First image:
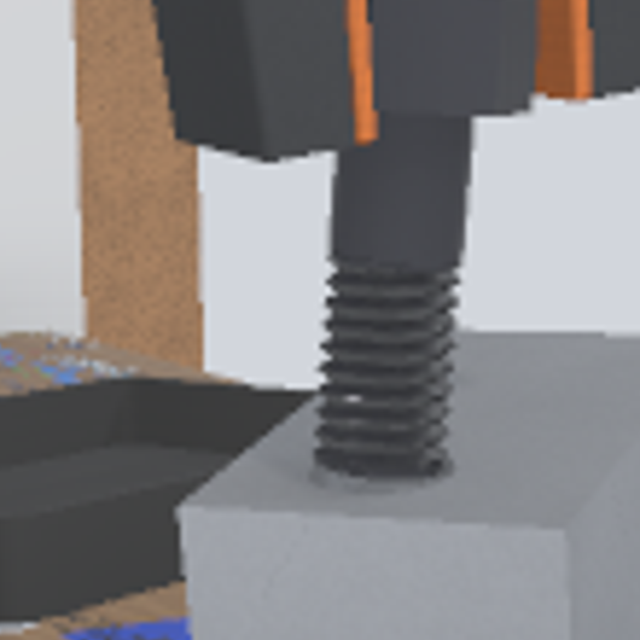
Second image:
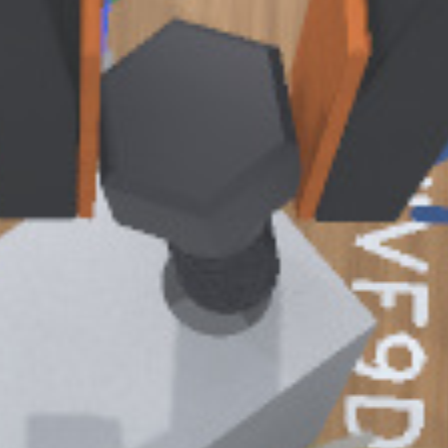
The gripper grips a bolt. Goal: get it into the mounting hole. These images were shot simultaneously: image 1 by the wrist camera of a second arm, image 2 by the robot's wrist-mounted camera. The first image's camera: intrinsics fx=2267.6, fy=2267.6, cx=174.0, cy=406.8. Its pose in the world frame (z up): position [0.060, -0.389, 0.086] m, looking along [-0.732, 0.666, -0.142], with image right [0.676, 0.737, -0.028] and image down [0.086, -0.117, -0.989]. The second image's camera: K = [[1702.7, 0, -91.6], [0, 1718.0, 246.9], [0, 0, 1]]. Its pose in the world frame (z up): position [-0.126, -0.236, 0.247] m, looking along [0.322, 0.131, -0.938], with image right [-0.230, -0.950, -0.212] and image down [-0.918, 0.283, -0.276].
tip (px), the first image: (378, 465)
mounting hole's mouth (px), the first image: (382, 470)
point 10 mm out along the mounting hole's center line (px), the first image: (374, 361)
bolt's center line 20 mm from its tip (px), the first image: (396, 238)
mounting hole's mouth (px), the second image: (217, 283)
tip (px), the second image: (228, 268)
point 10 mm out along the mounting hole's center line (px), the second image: (224, 252)
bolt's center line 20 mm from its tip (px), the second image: (211, 201)
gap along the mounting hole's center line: 1 mm
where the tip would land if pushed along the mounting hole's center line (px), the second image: (227, 271)
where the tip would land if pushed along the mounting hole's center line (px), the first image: (379, 477)
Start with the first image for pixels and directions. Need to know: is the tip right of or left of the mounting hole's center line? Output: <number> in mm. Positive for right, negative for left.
0
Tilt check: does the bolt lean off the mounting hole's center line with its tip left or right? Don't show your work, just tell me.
left
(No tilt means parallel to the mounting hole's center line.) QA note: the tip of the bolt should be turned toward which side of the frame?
Right
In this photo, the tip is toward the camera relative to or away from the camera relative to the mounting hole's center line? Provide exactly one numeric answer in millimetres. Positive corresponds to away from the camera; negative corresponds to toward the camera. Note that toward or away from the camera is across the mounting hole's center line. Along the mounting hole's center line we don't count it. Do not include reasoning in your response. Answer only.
-2
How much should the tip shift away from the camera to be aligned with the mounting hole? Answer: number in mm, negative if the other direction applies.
+2
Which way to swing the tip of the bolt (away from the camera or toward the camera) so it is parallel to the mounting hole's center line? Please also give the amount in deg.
6° away
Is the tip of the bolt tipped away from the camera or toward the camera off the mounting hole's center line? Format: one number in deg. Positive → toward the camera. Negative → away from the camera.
+6
